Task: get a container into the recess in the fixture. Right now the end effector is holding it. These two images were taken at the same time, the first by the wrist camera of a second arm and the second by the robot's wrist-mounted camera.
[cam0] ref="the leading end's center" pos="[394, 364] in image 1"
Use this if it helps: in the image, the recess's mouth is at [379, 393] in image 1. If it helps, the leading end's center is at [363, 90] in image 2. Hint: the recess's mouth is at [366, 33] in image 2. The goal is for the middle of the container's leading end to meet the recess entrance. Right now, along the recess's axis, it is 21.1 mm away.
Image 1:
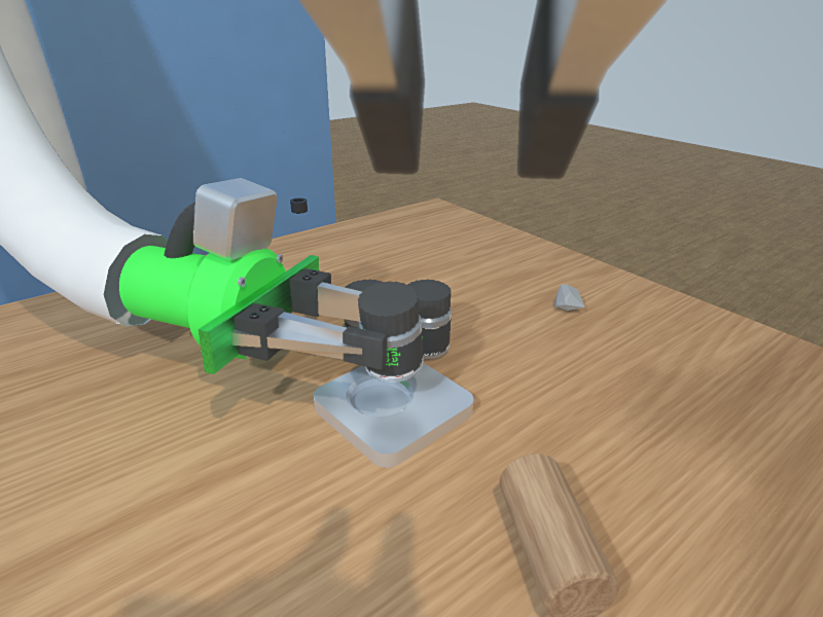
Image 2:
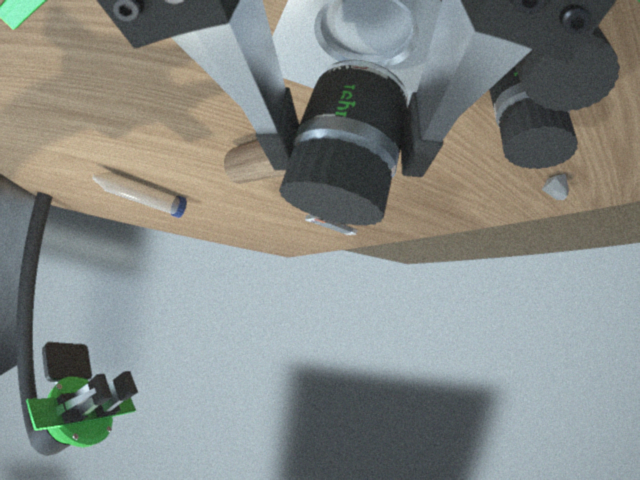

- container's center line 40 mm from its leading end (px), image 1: [388, 301]
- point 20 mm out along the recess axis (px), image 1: [379, 363]
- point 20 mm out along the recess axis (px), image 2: [363, 70]
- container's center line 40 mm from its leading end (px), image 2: [332, 198]
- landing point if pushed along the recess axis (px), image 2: [365, 50]
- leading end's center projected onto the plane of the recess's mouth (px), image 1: [394, 397]

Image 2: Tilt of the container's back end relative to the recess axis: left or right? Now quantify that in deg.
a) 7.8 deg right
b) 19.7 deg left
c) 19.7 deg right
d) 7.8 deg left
d

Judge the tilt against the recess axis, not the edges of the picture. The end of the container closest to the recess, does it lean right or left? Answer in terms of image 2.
It leans right.

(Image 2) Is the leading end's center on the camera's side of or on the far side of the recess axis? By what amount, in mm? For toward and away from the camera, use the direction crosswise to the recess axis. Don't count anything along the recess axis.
far side, 8 mm

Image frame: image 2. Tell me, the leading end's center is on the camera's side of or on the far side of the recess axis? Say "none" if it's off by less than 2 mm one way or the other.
far side
